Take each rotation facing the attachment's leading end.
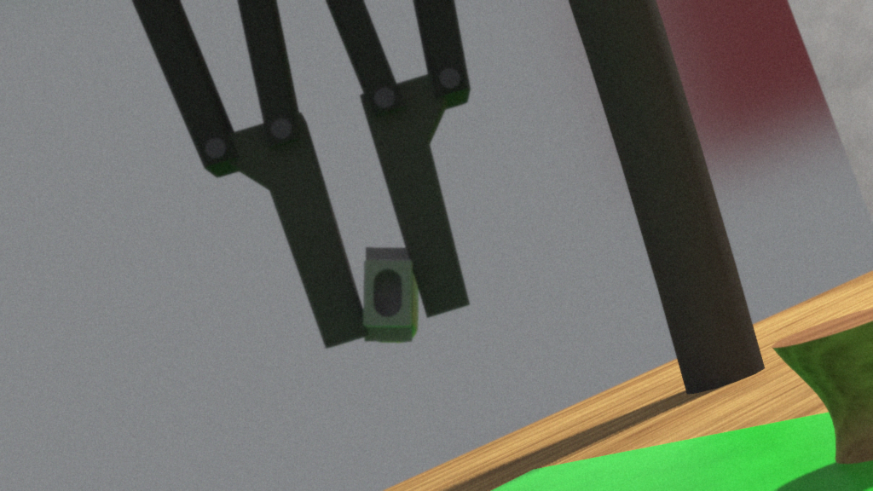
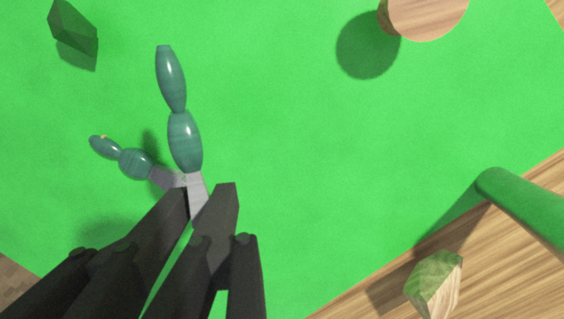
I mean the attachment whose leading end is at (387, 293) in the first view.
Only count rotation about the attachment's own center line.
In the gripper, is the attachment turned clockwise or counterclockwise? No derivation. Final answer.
Clockwise

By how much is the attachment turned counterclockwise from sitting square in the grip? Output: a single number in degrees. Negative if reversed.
-18
